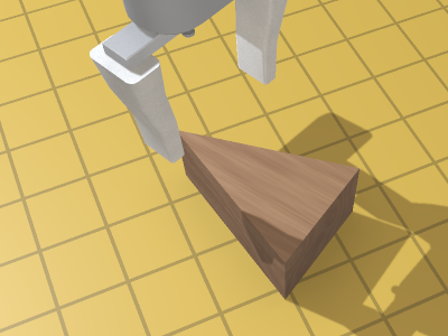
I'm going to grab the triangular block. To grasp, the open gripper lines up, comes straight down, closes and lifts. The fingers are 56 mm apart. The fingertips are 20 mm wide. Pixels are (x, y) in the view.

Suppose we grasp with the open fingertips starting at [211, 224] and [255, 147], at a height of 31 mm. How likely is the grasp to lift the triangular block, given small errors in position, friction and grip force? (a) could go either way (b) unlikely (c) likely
c
